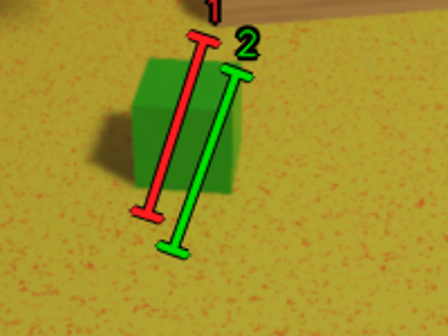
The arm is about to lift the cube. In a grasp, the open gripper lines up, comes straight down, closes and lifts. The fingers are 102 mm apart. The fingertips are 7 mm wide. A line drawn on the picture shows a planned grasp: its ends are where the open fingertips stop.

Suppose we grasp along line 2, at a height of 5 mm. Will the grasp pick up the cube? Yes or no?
Yes
